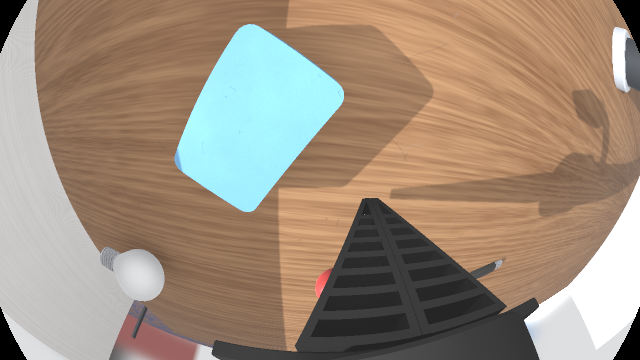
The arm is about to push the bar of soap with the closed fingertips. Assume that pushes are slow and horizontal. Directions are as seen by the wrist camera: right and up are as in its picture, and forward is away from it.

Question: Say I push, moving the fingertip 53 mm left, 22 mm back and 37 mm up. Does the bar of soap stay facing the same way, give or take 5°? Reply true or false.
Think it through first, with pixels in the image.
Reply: The push goes from (369, 203) to (274, 135).
In the image, it goes mostly left.
The center of mass is at (250, 123).
The push's line passes through the center of mass.
Pushing left, through the center of mass, slides it with almost no turn.
Answer: true

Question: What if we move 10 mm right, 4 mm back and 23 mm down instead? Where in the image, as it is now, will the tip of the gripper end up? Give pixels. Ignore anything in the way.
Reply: (385, 240)

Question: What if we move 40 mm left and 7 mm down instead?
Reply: (302, 215)
